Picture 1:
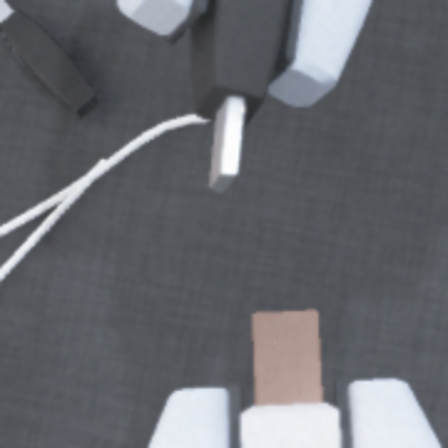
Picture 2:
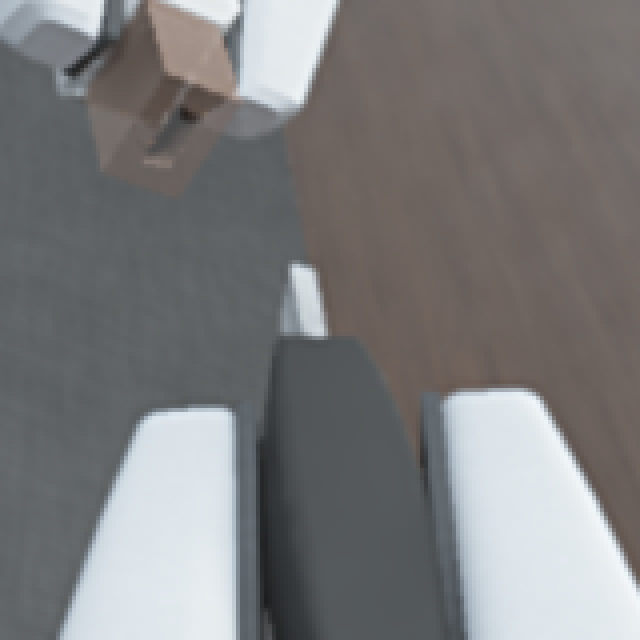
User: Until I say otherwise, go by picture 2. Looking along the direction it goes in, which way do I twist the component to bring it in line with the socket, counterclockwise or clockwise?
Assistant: Twist it 24° clockwise.
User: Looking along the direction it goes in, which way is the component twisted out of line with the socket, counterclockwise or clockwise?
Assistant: It's twisted 24° counterclockwise out of line.
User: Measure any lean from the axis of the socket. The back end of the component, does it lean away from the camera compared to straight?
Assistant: No
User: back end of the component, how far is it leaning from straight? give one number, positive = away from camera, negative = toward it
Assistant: -5°
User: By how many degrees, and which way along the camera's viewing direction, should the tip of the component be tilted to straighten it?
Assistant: 5° toward the camera
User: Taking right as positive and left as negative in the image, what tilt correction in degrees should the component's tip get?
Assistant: -5°
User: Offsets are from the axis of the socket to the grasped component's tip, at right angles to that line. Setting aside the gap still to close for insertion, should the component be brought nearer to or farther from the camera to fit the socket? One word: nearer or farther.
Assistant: nearer
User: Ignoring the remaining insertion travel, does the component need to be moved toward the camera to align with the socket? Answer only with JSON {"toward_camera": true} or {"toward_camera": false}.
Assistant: {"toward_camera": true}
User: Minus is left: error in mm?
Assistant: 6.0 mm
